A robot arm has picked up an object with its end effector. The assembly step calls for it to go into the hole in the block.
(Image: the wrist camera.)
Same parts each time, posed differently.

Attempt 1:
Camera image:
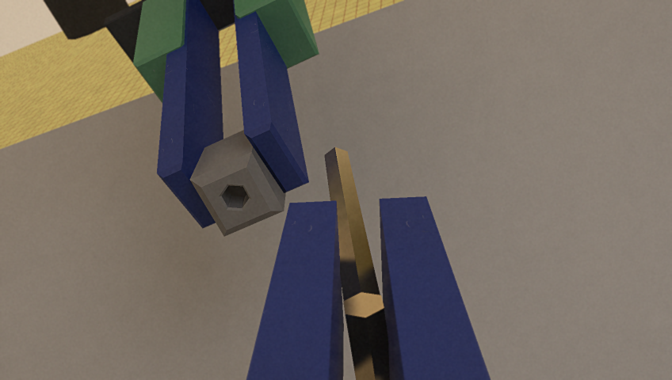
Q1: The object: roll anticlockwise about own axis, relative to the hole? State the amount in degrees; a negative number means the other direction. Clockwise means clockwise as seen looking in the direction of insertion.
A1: -16
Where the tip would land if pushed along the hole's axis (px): (336, 150)
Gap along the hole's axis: 5.5 mm

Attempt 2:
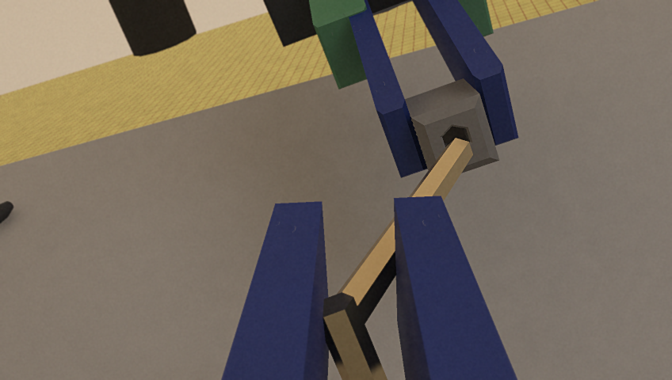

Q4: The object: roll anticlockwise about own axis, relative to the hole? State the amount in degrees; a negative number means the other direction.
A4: 0
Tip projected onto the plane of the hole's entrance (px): (452, 137)
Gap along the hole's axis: 11.2 mm

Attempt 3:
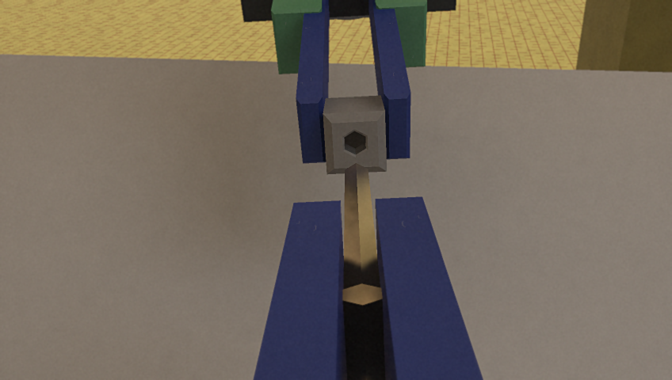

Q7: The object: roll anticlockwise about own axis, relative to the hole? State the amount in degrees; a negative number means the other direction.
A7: 0
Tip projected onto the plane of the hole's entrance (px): (355, 143)

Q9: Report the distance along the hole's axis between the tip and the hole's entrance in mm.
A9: Hard to tell when looking along the axis: about 17 to 35 mm. A look from the side would settle it.

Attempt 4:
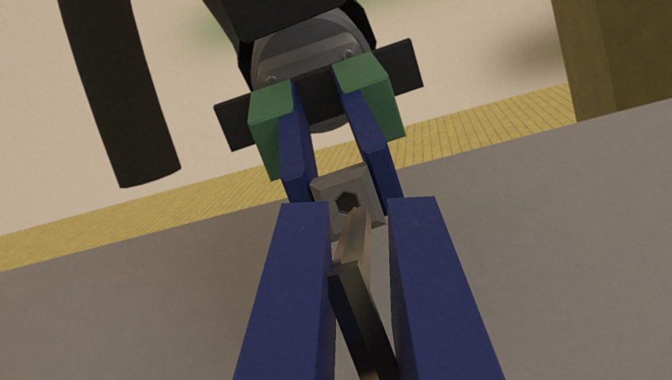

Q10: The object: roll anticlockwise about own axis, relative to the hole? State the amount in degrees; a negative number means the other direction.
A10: 2
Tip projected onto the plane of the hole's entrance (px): (356, 206)

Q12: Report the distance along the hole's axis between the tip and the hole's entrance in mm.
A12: Hard to tell when looking along the axis: about 14 to 33 mm. A look from the side would settle it.

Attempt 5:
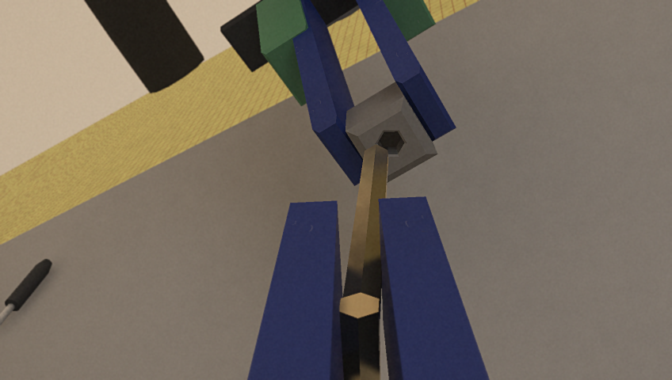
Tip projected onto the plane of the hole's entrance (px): (374, 139)
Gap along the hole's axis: 14.0 mm

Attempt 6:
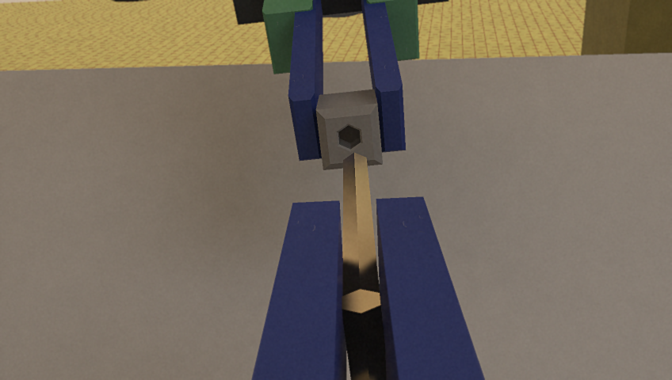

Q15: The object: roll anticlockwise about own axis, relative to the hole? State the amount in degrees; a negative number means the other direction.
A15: 1
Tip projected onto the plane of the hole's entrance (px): (354, 133)

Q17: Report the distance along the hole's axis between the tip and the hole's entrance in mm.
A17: Hard to tell when looking along the axis: about 18 to 36 mm. A look from the side would settle it.

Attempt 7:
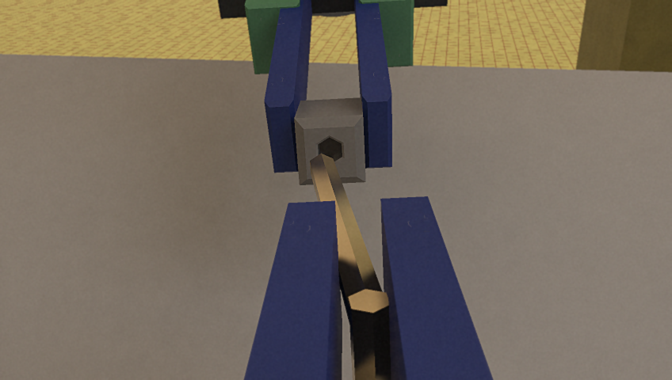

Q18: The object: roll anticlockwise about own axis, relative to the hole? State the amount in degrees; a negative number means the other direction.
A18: 0
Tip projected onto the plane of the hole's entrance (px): (323, 152)
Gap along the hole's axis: 11.1 mm

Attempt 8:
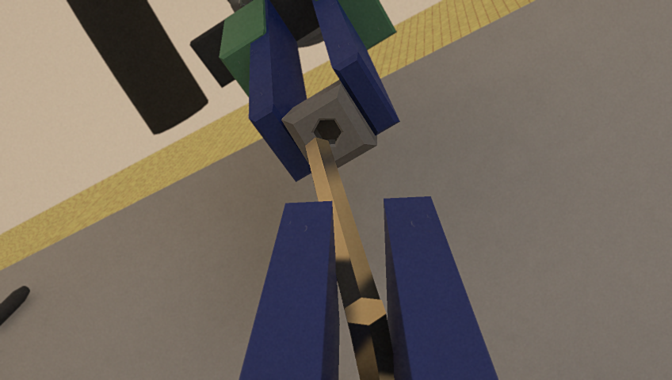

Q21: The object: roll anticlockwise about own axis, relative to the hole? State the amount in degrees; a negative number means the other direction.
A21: -21
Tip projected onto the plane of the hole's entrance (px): (321, 141)

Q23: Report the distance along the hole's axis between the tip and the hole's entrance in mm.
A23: Hard to tell when looking along the axis: about 0 to 16 mm. A look from the side would settle it.
